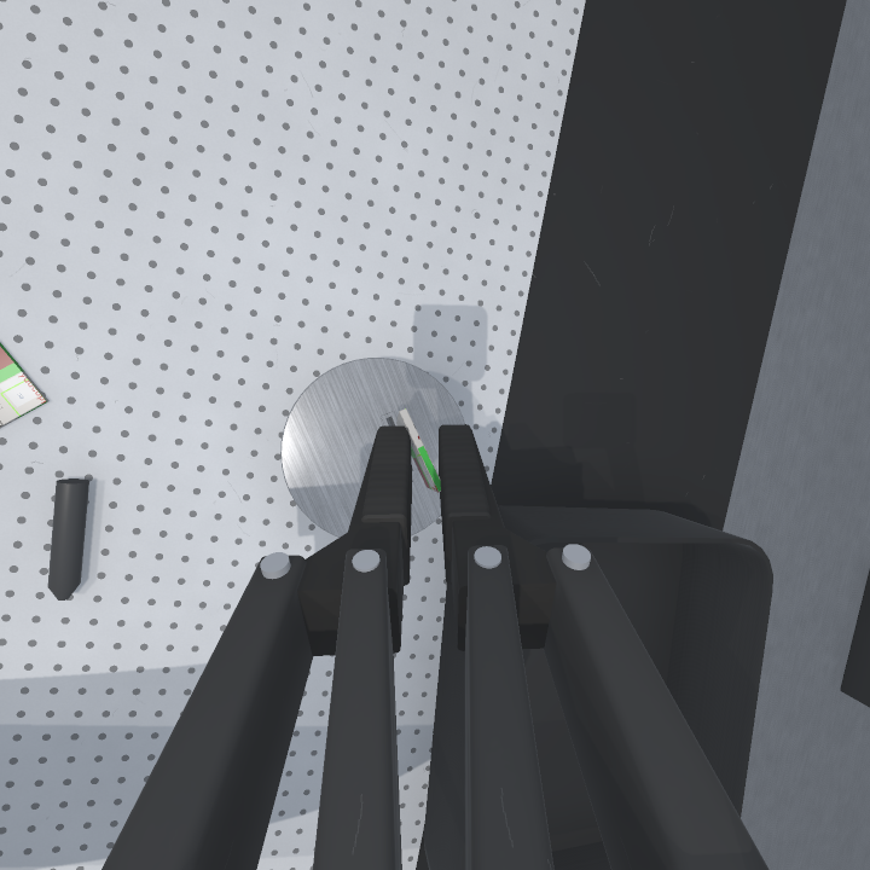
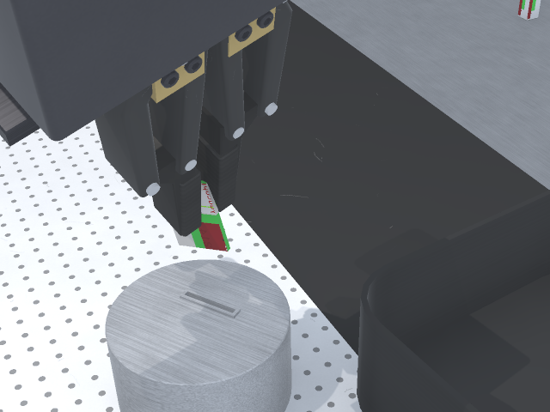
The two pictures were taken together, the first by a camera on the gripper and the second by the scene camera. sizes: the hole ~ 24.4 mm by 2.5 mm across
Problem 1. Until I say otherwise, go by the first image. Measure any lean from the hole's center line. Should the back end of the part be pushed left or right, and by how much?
Right, 7.7°
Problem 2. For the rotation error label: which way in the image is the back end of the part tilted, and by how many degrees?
Left, 7.7°
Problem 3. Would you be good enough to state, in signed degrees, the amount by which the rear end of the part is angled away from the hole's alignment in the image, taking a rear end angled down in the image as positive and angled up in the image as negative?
-9.1°
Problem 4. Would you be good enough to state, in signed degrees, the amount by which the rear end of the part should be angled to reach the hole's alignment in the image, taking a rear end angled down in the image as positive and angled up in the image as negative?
+9.1°
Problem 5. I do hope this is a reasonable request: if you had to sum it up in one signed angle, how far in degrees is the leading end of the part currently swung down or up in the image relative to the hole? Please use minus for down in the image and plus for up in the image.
-9.1°
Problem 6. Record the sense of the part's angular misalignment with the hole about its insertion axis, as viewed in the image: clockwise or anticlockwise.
anticlockwise
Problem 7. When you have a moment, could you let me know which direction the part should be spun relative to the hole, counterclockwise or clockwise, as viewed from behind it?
Clockwise
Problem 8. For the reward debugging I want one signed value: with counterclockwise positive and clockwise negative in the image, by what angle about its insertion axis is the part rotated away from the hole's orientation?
2.5°
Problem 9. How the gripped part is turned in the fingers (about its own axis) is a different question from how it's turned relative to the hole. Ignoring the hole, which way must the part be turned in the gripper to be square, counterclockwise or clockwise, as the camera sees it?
It must be turned clockwise in the gripper.
